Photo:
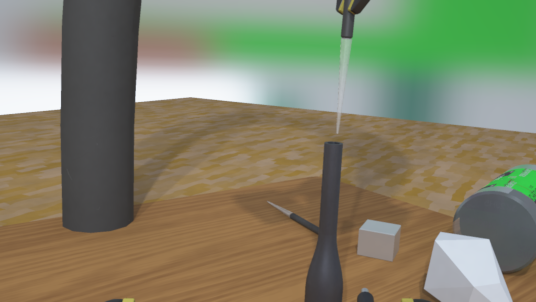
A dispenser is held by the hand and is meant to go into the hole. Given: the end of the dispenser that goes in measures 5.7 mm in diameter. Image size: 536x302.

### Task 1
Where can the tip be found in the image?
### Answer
[337, 133]
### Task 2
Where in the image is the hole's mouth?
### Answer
[333, 143]
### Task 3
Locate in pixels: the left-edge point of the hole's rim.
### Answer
[327, 142]
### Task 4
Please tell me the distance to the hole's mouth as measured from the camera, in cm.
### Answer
27.8 cm
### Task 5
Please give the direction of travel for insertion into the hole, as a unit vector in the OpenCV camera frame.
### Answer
[-0.04, 0.98, 0.20]
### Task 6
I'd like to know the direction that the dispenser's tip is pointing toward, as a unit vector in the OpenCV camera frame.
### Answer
[-0.08, 0.99, 0.14]
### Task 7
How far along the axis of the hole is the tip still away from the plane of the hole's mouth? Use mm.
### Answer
5.6 mm
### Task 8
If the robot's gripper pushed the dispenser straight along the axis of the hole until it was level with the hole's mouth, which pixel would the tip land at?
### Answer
[336, 143]
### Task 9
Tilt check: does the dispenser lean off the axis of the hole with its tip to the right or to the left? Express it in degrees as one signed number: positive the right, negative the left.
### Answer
-2
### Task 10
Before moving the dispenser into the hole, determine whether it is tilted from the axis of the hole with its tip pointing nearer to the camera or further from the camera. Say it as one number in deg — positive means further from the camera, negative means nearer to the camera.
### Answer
-3
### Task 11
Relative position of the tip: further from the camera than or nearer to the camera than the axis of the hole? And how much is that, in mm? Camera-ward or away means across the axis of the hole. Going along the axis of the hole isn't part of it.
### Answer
Hard to tell from this view: somewhere between 6.0 mm nearer and 7.0 mm further. A closer look or another angle would help.
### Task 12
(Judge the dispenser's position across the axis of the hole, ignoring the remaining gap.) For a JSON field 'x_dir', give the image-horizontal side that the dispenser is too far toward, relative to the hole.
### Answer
right
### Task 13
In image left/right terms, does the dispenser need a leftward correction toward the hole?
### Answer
Yes
